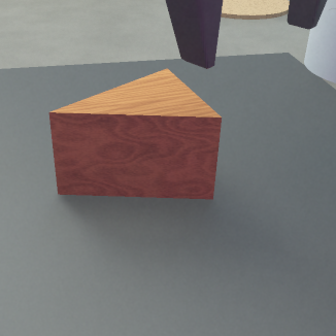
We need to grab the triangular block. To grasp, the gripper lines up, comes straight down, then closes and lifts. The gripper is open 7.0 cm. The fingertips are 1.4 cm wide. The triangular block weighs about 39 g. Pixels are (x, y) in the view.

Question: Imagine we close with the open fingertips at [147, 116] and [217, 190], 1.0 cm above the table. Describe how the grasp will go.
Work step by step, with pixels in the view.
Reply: Way in: clear.
The fingers overlap it by 3.0 cm from their tips.
Width at the pads: 5.2 cm
Once gripped, the pads press on it head-on.
Weight: about 39 g
Center of mass: [146, 138], 1.8 cm horizontally from the middle of where it's gripped
The pads can hold that.
Answer: It's held firmly, and lifts cleanly.
